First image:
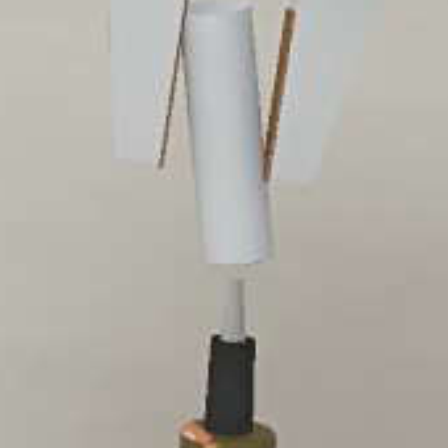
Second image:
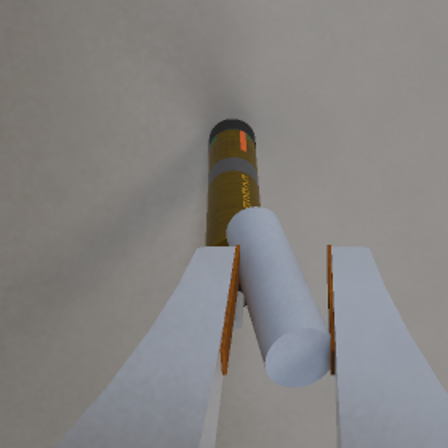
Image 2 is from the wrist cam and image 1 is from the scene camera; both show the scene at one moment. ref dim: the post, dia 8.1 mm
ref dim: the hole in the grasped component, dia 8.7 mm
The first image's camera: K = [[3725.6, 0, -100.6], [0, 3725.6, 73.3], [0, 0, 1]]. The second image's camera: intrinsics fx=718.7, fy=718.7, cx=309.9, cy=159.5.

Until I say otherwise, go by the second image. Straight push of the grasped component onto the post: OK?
Not yet. Swing the grasped component's rear end 8° left and 3° away from the camera, pivoting on its leading end. Shift the grasped component 4.4 mm left and 32.5 mm away from the camera. Then guide it straight on.
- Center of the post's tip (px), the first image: [236, 278]
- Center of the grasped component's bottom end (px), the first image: [237, 256]
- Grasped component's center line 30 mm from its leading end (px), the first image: [219, 66]
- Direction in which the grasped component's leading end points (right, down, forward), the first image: [0.11, 0.97, 0.22]
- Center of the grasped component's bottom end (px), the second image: [253, 230]
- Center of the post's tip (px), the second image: [236, 324]
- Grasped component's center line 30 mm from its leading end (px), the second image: [287, 321]
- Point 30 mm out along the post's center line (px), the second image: [239, 426]
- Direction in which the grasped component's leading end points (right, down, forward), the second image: [-0.25, -0.40, 0.88]
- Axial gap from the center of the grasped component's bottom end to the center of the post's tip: 10.6 mm
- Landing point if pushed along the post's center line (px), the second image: [251, 203]
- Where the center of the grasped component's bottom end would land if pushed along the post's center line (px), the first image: [234, 324]
